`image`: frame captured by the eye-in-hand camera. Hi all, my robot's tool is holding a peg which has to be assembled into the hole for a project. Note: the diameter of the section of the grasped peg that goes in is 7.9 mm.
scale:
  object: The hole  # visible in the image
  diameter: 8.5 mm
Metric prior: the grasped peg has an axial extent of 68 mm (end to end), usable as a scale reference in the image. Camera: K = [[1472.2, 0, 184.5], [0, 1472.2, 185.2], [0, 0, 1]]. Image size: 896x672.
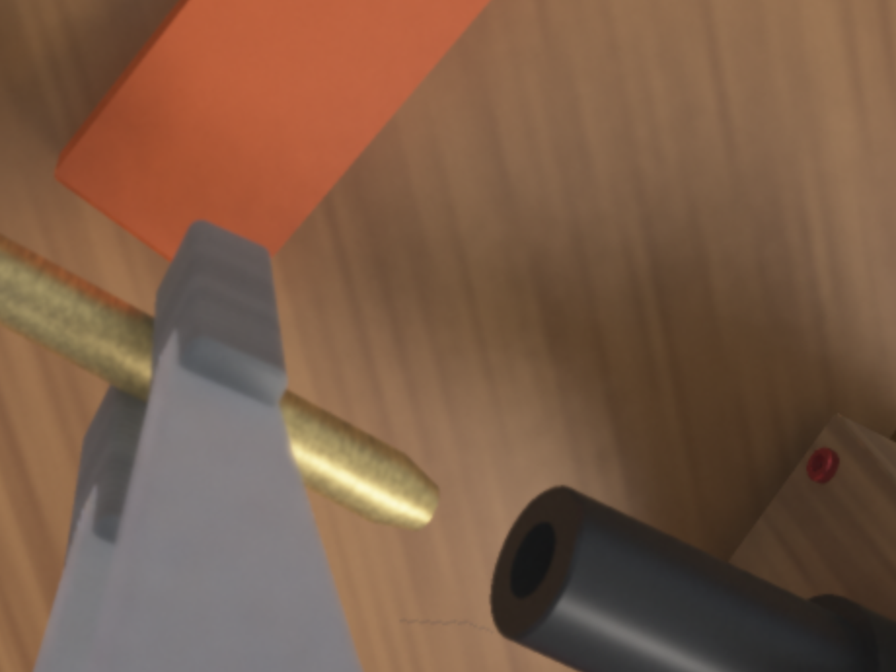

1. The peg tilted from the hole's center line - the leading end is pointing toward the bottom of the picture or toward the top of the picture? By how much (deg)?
3 degrees down

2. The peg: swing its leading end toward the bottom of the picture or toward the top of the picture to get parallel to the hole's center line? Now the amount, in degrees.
3 degrees up

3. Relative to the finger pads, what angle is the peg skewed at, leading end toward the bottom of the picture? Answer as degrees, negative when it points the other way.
5

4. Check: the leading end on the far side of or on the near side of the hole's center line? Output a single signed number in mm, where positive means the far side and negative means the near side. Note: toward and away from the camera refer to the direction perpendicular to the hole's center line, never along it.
0.6

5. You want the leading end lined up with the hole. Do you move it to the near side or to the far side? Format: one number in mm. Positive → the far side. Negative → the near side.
-0.6

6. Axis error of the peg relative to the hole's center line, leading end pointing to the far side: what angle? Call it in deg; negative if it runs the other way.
1
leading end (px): (425, 507)
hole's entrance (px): (532, 559)
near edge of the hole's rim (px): (549, 567)
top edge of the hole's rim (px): (548, 522)
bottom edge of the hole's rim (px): (516, 597)
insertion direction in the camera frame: [0.89, 0.43, 0.14]
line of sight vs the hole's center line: 64 degrees
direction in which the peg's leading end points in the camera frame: [0.86, 0.48, 0.15]

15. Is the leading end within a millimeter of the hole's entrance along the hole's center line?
no
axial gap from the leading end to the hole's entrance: 12.7 mm
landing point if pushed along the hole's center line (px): (531, 557)
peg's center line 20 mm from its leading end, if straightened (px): (253, 428)
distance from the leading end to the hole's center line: 0.6 mm
